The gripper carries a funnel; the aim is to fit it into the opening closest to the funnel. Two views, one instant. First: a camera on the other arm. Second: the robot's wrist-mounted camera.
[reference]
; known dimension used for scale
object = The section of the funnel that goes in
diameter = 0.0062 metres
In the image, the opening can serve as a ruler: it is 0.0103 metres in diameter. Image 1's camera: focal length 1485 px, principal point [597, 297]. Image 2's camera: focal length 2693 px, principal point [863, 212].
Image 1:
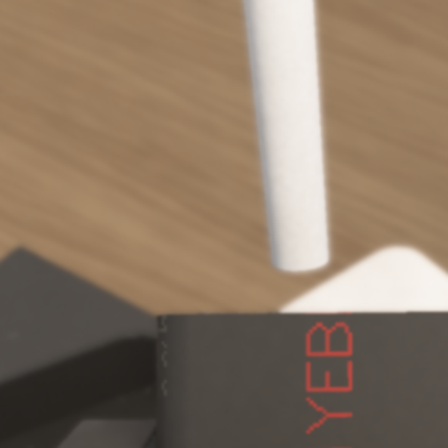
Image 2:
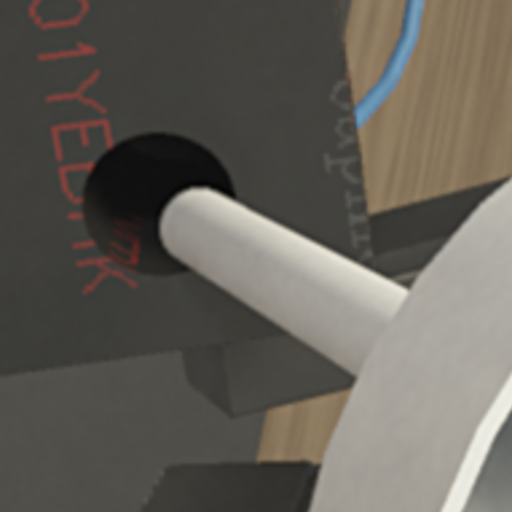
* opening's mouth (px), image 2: [159, 204]
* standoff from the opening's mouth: 4.9 mm
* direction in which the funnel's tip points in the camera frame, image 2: [-0.59, -0.22, 0.78]
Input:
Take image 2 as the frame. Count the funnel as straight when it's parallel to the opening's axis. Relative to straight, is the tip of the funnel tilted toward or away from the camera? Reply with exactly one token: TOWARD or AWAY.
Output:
AWAY
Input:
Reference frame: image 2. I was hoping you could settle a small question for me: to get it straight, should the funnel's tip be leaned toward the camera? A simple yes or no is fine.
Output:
Yes
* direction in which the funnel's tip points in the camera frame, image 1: [0.01, 0.93, 0.37]
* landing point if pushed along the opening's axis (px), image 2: [197, 203]
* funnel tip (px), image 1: [300, 261]
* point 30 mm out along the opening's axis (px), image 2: [140, 364]
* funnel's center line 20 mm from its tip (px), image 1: [281, 37]
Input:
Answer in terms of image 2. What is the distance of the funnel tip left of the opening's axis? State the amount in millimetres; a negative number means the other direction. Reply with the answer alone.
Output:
-2.5
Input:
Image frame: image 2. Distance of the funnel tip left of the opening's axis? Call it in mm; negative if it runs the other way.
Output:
-2.5
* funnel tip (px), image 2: [196, 225]
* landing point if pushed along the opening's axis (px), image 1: [300, 316]
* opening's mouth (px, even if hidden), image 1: [308, 316]
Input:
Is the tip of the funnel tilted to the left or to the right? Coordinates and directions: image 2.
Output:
The tip is tilted to the left.
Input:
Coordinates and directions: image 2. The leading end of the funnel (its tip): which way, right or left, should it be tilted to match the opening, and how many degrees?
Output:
Right, 23°
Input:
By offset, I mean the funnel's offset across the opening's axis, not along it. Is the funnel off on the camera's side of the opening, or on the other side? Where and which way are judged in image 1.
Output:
the camera's side
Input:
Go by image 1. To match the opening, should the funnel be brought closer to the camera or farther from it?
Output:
Farther
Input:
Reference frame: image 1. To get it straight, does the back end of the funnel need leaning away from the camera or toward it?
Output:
Away from the camera
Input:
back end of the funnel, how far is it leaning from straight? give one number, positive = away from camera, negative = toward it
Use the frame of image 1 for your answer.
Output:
-24°
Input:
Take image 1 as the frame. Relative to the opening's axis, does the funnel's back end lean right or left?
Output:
left
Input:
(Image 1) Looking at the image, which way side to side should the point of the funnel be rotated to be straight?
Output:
Left
